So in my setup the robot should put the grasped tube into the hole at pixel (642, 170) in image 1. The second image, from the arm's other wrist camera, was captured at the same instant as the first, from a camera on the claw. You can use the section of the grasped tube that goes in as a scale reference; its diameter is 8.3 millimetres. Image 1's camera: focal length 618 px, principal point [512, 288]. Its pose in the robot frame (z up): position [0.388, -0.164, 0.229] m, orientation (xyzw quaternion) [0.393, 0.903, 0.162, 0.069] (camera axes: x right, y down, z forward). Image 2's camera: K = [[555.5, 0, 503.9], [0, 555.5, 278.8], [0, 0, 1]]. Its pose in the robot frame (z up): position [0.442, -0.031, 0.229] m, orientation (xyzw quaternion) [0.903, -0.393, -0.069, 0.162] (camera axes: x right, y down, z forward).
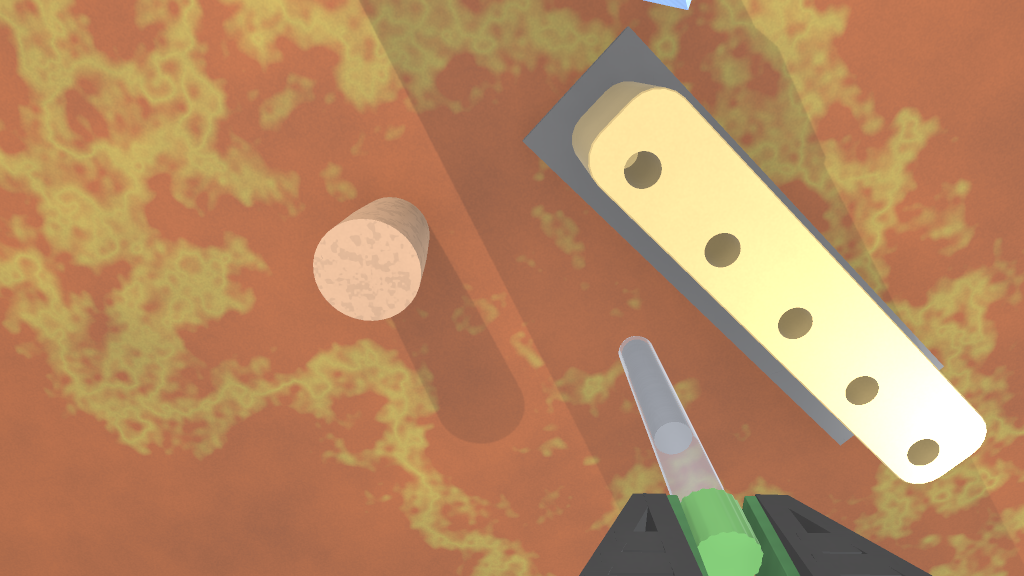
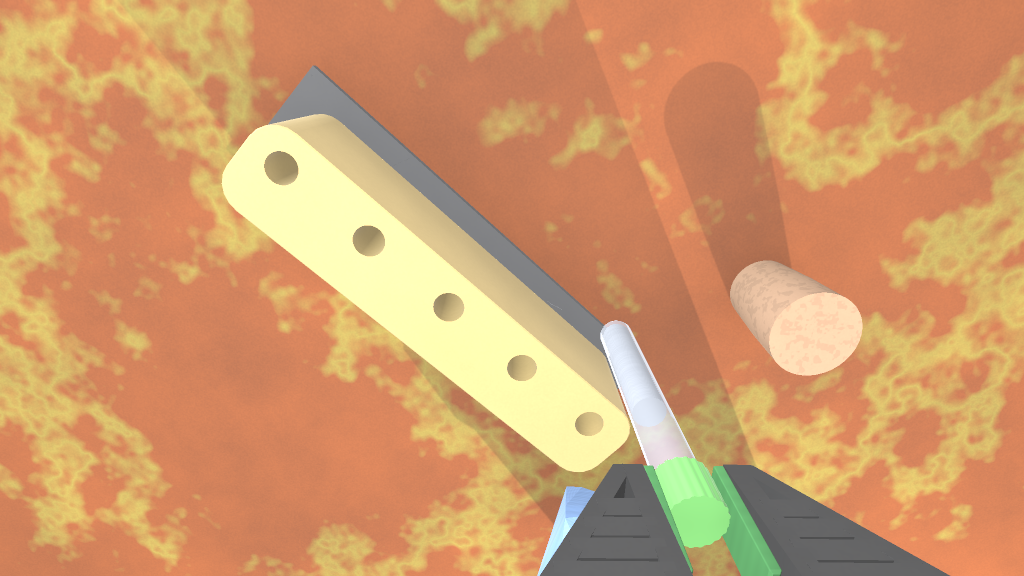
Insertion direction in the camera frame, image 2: [0.00, -0.35, 0.94]
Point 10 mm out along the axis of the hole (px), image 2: [594, 443]
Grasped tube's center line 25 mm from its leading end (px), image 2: [636, 382]
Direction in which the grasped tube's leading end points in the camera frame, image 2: [0.00, -0.35, 0.94]
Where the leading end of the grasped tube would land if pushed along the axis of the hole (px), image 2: [604, 308]
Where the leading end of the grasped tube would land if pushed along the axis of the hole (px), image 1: [623, 322]
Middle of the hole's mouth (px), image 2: [589, 424]
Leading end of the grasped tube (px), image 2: [615, 333]
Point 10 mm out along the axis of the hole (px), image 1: [651, 177]
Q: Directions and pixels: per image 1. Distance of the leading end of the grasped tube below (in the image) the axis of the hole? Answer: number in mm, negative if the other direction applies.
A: 40
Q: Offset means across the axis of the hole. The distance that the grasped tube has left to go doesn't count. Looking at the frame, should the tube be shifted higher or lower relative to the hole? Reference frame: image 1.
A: Higher
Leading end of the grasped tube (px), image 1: [635, 349]
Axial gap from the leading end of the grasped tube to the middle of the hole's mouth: 17 mm
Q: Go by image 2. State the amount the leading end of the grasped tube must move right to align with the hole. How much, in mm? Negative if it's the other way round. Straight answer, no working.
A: -15
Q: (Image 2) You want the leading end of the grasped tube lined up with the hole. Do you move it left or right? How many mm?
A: 15 mm left
